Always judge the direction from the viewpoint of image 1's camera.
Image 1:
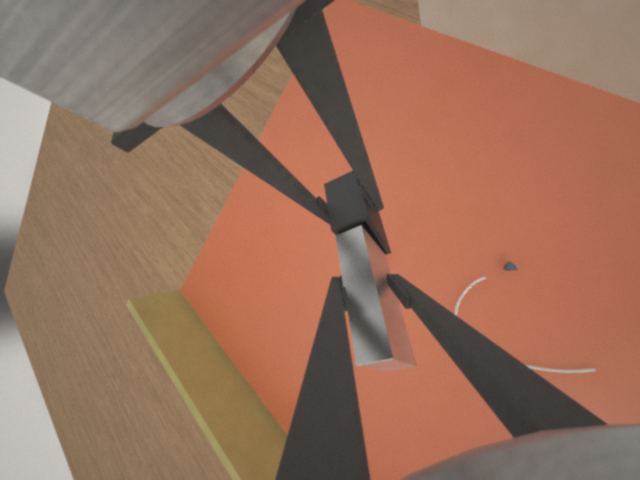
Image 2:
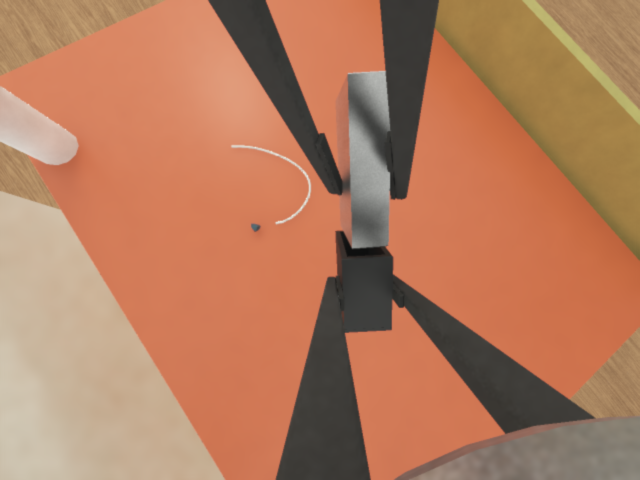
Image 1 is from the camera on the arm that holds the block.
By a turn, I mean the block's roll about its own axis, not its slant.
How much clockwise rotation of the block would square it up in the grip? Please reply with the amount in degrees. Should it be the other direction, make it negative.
27.2
